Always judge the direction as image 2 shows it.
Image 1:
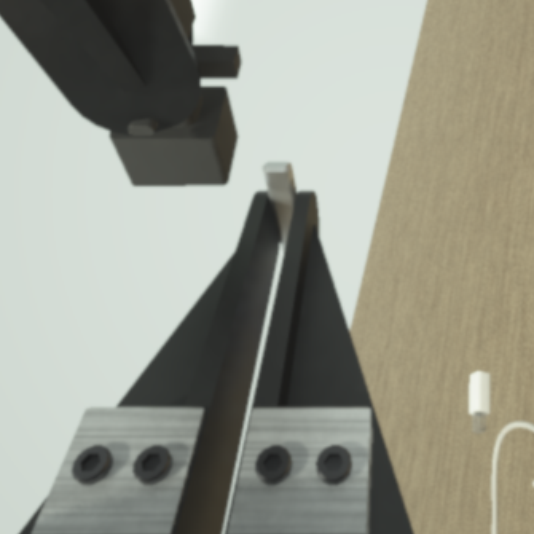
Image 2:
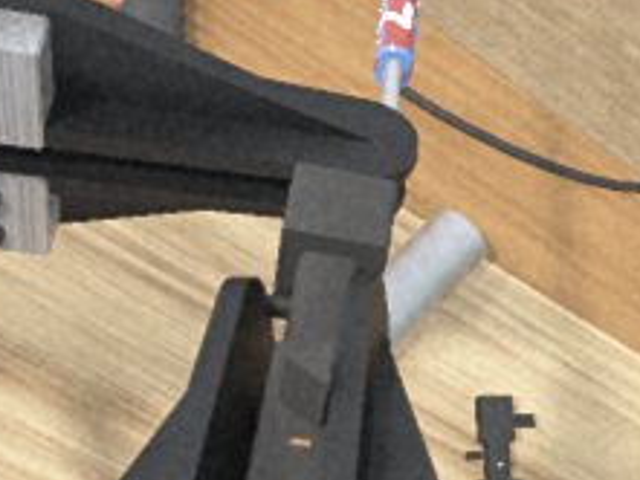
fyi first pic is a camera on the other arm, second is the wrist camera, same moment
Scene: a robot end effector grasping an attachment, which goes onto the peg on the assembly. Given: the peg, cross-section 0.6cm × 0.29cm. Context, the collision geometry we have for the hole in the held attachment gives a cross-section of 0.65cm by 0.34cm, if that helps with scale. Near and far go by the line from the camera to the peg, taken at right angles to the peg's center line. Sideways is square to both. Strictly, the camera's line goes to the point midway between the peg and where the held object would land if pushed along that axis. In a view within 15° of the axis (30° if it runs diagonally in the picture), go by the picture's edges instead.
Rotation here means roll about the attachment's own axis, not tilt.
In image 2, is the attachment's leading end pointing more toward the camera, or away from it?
away
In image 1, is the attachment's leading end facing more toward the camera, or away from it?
away
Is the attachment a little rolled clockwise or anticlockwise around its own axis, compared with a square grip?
clockwise
